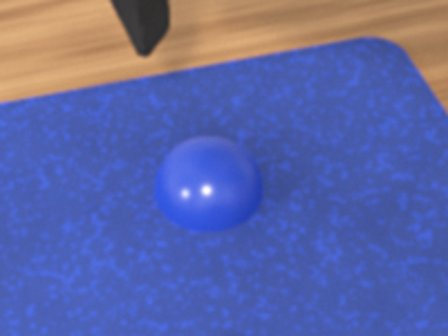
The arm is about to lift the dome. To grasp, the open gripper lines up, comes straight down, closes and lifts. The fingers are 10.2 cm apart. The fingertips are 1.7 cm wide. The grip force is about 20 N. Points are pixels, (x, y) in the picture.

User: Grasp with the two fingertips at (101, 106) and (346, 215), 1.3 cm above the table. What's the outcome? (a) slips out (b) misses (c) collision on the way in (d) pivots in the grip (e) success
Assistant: a
